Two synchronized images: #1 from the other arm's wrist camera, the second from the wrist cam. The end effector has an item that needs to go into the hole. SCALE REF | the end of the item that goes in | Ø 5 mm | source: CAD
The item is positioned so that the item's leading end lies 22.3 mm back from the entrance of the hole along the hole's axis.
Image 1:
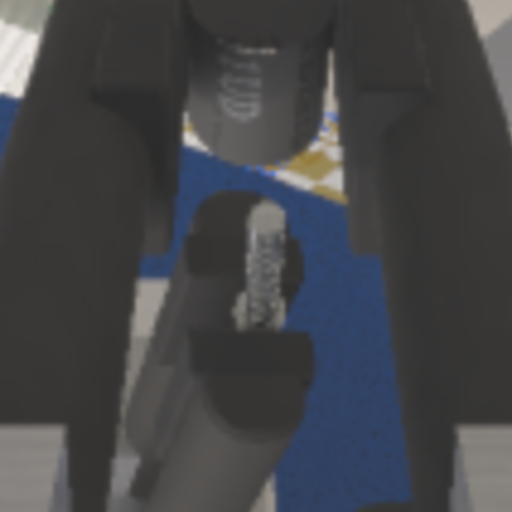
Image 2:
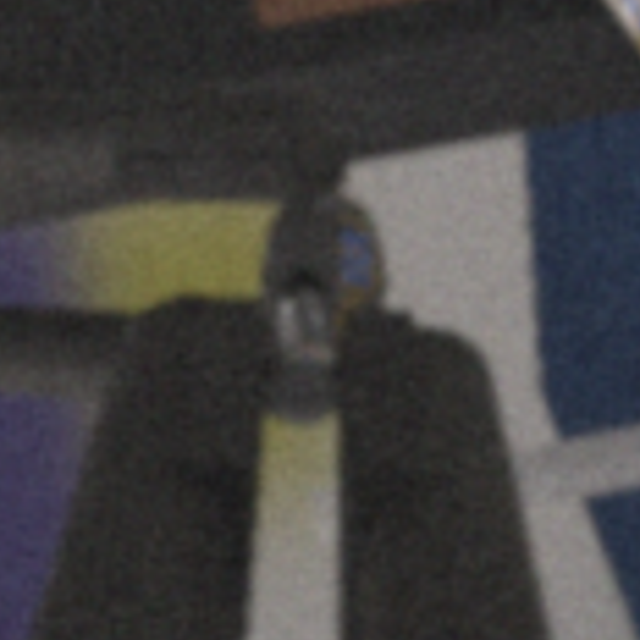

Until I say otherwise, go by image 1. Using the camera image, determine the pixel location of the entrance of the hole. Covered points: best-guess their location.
(250, 125)
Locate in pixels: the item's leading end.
(267, 217)
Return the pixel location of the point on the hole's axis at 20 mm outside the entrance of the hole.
(246, 210)
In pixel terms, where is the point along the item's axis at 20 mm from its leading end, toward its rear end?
(262, 289)
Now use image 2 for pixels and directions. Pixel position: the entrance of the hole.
(305, 289)
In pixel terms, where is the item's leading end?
(305, 309)
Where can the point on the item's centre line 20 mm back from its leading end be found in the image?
(303, 358)
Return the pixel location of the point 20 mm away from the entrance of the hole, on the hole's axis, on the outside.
(304, 329)
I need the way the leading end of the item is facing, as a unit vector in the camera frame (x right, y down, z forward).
[0.01, -0.12, 0.99]
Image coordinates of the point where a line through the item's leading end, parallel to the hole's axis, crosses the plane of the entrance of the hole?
(306, 266)
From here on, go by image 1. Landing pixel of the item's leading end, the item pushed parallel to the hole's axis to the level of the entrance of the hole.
(275, 123)
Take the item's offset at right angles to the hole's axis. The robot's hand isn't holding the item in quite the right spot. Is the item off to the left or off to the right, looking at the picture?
It's off to the right.
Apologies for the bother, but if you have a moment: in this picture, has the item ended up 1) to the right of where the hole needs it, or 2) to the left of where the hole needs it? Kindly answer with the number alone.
1
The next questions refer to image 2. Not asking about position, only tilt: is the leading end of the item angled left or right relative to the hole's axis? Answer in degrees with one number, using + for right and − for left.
0
